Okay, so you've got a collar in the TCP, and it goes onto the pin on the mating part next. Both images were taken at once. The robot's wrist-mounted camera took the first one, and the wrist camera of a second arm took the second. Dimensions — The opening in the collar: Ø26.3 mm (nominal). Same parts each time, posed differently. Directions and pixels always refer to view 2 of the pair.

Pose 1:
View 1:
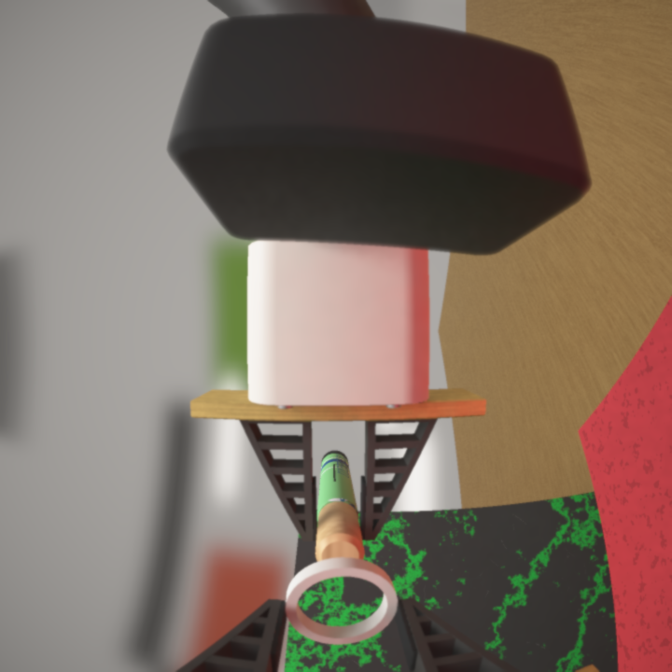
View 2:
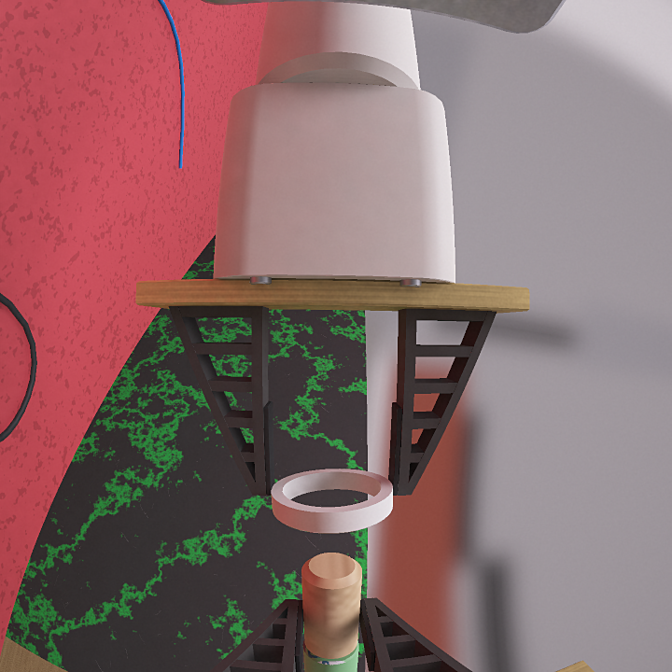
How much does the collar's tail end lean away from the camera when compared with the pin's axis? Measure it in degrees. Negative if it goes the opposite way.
4
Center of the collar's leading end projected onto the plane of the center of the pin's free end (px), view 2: (332, 551)
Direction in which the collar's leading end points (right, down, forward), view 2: [0.03, 1.00, -0.05]

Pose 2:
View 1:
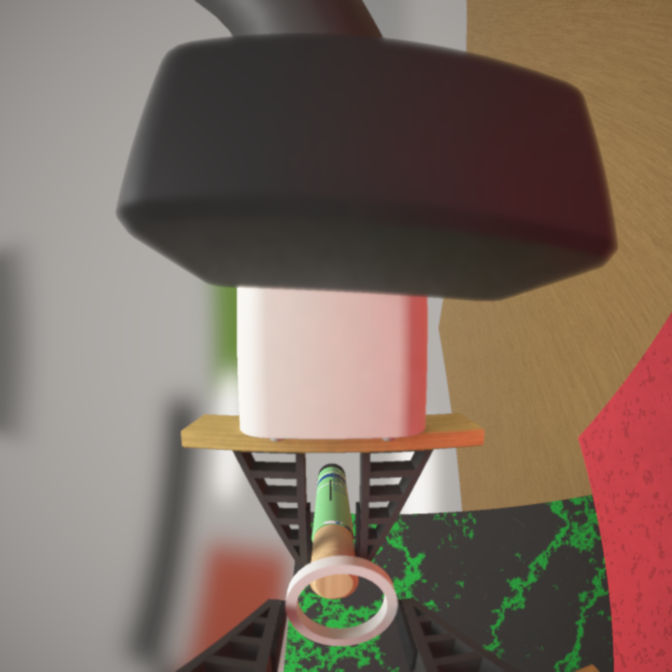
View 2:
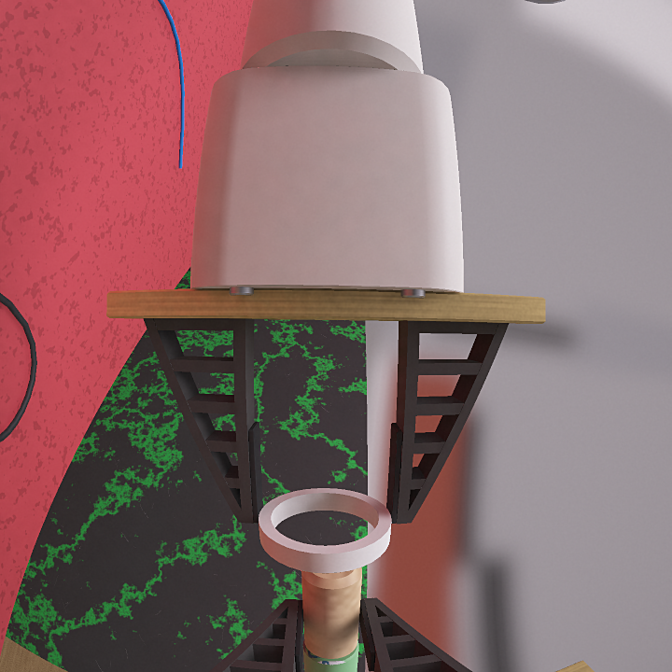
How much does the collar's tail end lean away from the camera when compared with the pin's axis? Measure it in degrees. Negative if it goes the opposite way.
-1
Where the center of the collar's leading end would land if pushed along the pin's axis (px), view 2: (324, 570)
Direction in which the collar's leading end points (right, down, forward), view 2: [-0.01, 1.00, 0.03]

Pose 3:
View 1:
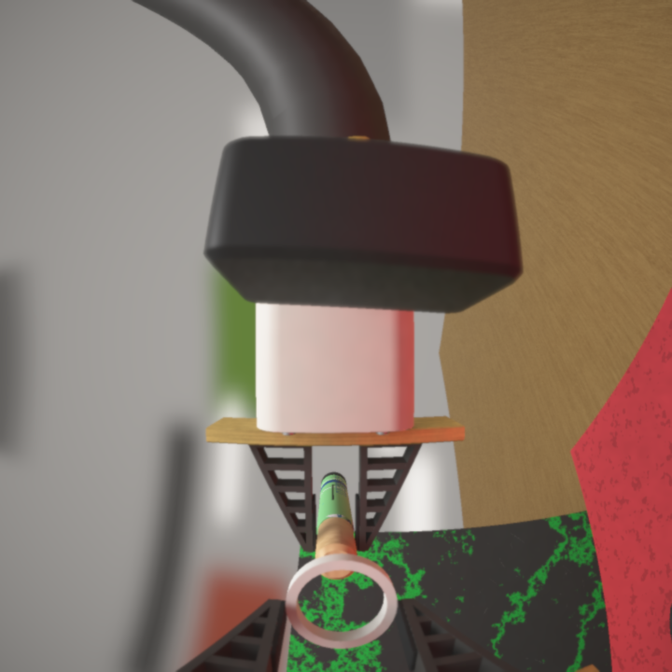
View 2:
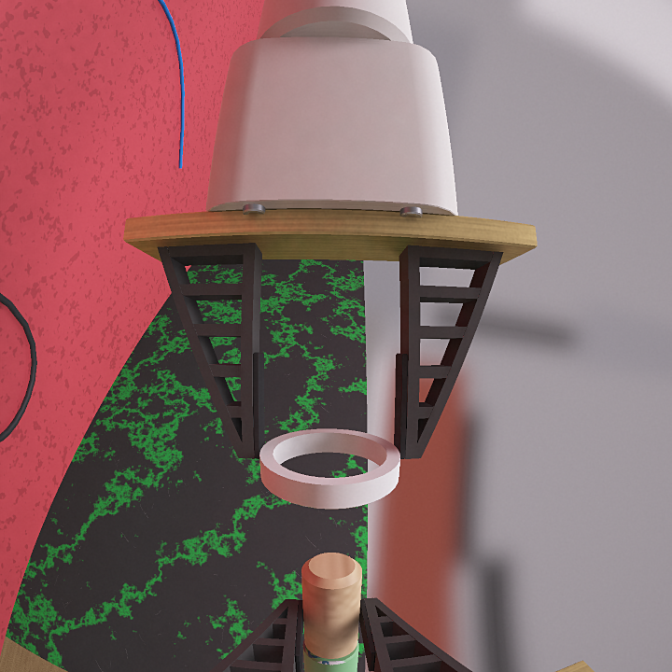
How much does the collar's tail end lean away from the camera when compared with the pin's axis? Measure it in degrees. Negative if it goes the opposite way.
-4
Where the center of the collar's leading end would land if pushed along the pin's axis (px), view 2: (328, 569)
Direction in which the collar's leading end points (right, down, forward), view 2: [-0.02, 1.00, 0.09]
